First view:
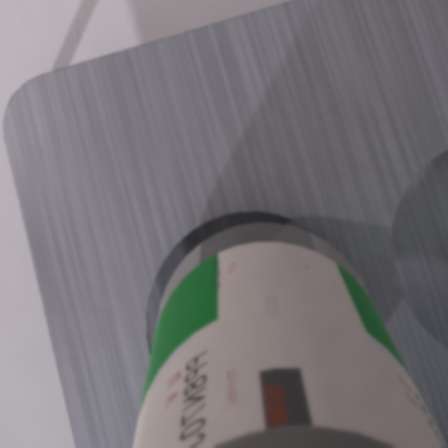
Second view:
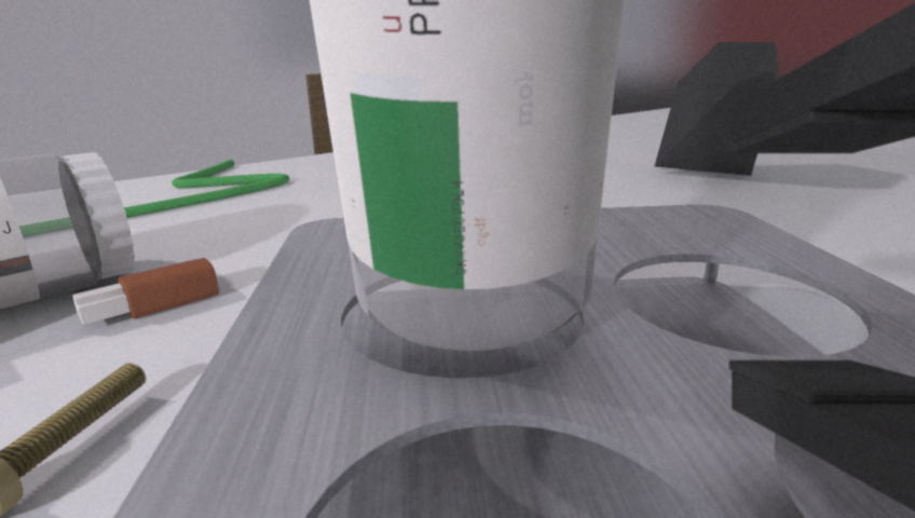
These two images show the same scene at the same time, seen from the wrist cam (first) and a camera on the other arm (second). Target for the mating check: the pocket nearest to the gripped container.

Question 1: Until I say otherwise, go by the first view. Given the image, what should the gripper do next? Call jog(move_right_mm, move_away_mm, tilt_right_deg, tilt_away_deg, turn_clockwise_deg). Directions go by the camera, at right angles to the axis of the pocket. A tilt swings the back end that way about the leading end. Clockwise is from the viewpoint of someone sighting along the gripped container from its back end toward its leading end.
jog(-2.7, 0.8, 1, -9, 0)
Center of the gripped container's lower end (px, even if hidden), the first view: [265, 328]
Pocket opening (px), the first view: [254, 324]
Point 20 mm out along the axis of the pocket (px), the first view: [257, 350]
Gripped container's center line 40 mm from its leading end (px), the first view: [278, 423]
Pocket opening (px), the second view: [462, 309]
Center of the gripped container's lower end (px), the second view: [473, 280]
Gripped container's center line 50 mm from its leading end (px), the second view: [468, 64]
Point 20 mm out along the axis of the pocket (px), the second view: [461, 232]
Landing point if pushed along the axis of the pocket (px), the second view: [473, 308]
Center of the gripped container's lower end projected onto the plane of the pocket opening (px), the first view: [263, 319]
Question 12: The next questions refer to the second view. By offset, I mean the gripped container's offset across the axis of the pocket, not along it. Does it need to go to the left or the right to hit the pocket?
left
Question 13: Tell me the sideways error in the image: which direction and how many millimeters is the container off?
Right, 2.7 mm
